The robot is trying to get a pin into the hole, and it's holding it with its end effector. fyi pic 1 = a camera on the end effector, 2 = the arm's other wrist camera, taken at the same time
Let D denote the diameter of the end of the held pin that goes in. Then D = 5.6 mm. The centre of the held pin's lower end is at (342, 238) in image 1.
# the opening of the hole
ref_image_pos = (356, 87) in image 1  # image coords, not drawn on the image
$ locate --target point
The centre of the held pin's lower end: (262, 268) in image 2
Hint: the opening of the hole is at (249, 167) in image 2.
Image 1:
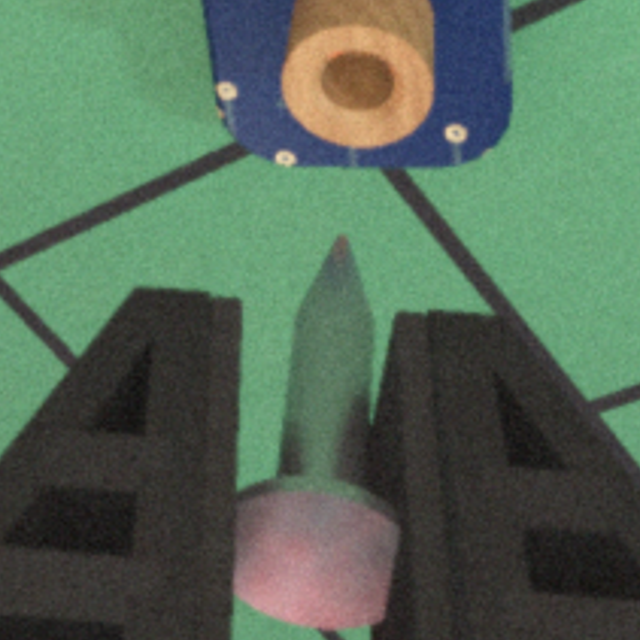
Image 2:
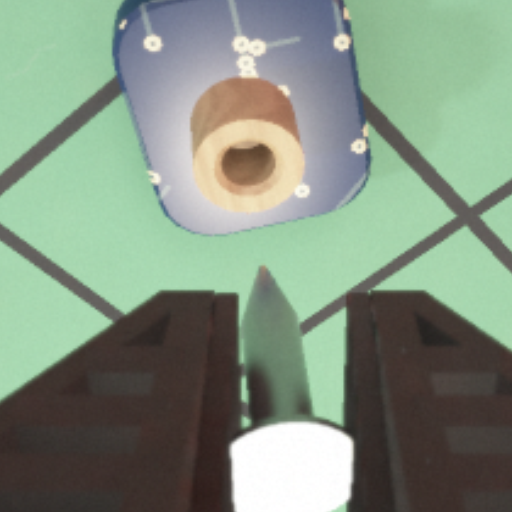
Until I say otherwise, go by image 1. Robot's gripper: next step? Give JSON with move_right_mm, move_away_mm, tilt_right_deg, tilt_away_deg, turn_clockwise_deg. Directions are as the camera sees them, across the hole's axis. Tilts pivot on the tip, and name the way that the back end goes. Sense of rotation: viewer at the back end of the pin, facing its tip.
{"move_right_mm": 0.0, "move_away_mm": 0.0, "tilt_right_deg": 0, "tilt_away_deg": 0, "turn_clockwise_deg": 0}
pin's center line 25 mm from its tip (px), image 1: (316, 536)
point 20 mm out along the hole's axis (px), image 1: (341, 255)
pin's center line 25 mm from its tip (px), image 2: (287, 459)
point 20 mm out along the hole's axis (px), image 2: (263, 278)
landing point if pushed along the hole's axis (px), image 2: (249, 167)
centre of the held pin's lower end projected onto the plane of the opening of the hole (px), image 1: (356, 87)
